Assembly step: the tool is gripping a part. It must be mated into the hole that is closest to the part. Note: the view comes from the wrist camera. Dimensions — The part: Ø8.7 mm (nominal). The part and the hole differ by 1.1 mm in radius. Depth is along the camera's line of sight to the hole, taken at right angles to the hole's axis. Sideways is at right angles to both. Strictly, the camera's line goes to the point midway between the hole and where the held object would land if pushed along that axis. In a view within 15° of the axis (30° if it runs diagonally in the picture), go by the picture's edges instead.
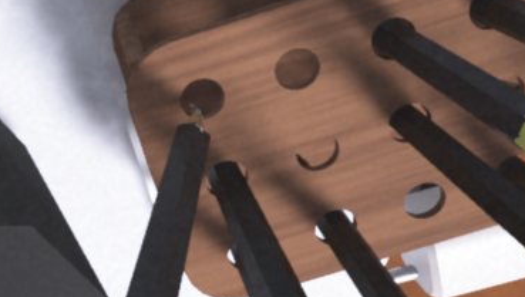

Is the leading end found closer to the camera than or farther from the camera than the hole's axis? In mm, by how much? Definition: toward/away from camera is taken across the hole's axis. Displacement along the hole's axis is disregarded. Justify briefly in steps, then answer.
Leading end at (198, 111), hole at (202, 99)
Gap along the axis ≈ 0.3 mm
Pushed straight in, it lands at (198, 110)
Its miss has a component of 8.4 px farther from the camera
Scale that way ≈ 3.71 px/mm
Offset = 8.4 / 3.71 = 2.3 mm
Final answer: 2.3 mm farther
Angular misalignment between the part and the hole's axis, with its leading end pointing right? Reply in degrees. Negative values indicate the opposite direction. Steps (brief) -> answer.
Leading end at (198, 111)
50 mm back along its center line: (160, 261)
If it were straight, that would be at (270, 258)
The difference has a component of 100.8 px left
At about 6.15 px/mm, that's 100.8 / 6.15 = 16.4 mm
Its back end leans asin(16.4 / 50) = 19° that way, so its leading end points right
Final answer: 19
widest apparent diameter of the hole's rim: 45 px
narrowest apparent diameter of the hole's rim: 40 px
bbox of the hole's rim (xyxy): [180, 78, 224, 119]
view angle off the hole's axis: 30 degrees
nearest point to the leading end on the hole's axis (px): (202, 99)
